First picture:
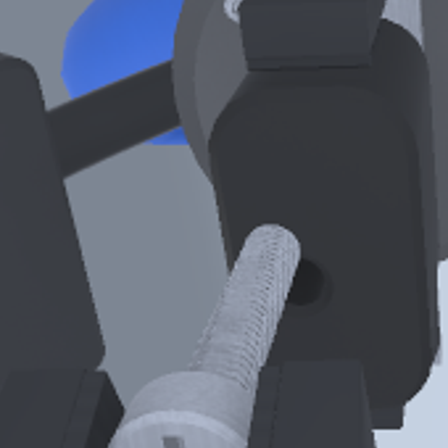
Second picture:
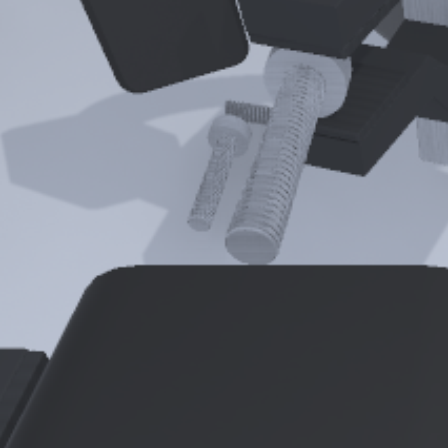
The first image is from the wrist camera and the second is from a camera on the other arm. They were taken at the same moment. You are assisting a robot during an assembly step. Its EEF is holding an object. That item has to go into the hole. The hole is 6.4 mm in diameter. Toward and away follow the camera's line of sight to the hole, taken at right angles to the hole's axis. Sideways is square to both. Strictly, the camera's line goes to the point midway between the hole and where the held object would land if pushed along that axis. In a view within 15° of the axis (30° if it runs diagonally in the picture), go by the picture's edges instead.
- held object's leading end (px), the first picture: (273, 249)
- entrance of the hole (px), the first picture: (297, 286)
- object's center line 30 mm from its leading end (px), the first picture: (211, 404)
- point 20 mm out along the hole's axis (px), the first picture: (268, 373)
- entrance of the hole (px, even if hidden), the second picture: (322, 315)
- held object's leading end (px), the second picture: (250, 248)
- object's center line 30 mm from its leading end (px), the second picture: (299, 99)
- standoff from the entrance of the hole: 1.1 cm
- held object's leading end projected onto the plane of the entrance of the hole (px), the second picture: (228, 317)
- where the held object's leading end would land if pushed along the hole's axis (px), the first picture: (288, 210)

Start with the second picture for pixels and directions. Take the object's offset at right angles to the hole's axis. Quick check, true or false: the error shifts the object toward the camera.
False

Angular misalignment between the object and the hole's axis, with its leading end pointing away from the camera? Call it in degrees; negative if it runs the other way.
0

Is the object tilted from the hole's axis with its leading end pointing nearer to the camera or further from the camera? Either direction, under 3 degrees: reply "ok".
ok
